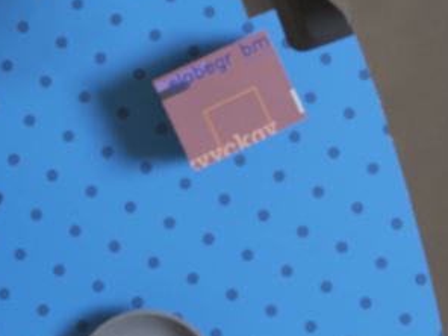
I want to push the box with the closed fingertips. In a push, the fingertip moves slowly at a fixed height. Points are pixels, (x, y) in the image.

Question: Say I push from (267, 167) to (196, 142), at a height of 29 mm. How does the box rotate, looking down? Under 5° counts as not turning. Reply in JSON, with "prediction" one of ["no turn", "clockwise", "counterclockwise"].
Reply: {"prediction": "clockwise"}
